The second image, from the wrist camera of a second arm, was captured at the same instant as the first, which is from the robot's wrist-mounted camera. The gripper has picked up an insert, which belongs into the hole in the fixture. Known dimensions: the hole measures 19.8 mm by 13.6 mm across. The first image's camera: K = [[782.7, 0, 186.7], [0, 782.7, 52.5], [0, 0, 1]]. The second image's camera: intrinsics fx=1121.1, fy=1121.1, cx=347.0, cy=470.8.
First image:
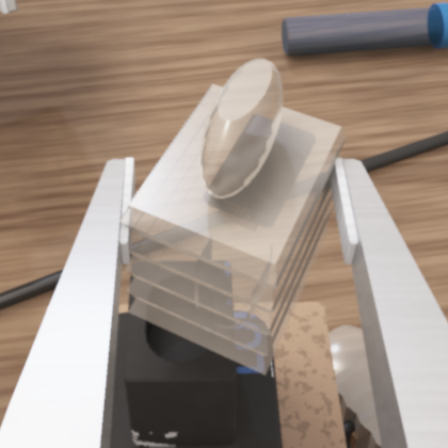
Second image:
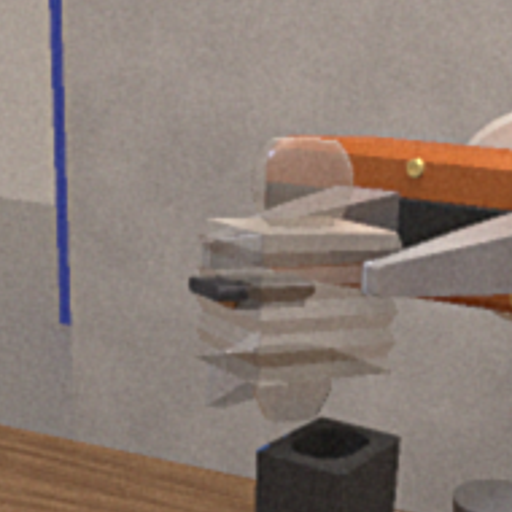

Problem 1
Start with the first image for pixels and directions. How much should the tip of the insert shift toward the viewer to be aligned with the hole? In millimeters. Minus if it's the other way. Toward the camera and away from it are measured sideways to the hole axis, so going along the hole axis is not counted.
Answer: 0.4
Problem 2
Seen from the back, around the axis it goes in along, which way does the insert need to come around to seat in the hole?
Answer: Counterclockwise
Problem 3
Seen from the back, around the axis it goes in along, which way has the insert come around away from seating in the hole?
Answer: Clockwise
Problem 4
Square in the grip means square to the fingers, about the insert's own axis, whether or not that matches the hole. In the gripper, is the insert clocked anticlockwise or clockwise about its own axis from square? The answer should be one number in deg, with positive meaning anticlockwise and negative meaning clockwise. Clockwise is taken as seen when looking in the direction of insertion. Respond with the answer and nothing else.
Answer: -26
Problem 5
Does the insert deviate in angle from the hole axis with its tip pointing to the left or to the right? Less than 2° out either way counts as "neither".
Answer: neither
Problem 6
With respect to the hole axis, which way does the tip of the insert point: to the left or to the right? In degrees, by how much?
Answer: left, 1°
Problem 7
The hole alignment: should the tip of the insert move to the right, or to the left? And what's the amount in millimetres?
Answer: left, 10.1 mm
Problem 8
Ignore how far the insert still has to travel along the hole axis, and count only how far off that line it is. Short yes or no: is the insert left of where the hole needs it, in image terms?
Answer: No
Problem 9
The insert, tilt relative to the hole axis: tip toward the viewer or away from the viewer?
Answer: away
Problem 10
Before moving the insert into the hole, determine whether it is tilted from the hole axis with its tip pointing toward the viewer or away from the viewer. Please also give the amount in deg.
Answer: away, 3°
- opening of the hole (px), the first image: (180,315)
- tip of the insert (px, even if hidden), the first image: (231,301)
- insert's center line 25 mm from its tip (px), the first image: (236,222)
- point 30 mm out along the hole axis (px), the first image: (175,214)
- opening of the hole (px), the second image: (330,442)
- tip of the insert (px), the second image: (290,416)
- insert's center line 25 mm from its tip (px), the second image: (296,300)
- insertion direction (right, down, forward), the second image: [-0.06, 0.92, 0.38]
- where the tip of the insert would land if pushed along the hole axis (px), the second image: (289,432)
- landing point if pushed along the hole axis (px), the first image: (231,313)
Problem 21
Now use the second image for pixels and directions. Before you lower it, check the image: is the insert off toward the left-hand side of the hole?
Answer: Yes
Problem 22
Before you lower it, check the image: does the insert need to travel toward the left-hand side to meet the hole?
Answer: No
